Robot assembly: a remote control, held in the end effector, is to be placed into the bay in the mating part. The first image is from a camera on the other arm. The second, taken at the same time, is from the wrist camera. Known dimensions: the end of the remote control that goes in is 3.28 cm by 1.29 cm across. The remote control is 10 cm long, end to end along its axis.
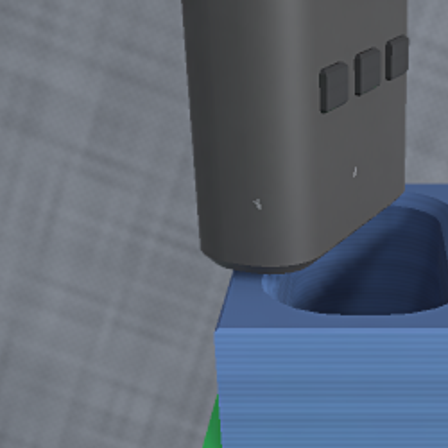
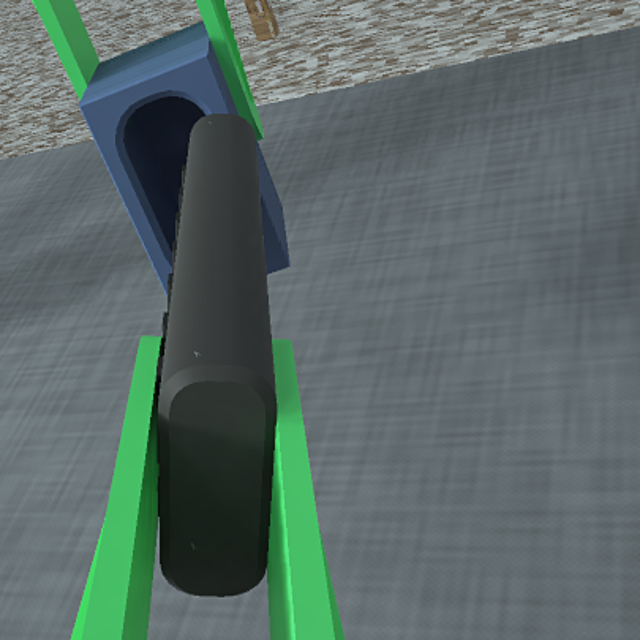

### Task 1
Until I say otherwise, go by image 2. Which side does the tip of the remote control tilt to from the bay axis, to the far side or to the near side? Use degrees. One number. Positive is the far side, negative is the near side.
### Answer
0
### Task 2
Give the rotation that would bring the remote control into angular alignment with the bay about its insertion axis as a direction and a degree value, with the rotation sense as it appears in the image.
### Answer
anticlockwise 23 deg
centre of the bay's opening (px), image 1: [365, 243]
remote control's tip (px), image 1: [310, 226]
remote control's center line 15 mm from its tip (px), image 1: [306, 86]
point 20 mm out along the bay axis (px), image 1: [365, 50]
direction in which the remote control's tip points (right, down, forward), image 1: [0.00, 0.88, 0.48]
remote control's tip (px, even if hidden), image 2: [221, 193]
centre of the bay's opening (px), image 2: [188, 190]
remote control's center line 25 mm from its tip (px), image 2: [220, 240]
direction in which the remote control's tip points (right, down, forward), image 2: [0.01, -0.51, 0.86]
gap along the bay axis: 0.9 mm
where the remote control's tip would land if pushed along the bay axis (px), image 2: [221, 191]
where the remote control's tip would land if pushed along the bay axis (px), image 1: [310, 235]
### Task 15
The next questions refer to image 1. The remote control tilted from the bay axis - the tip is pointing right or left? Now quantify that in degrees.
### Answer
0°
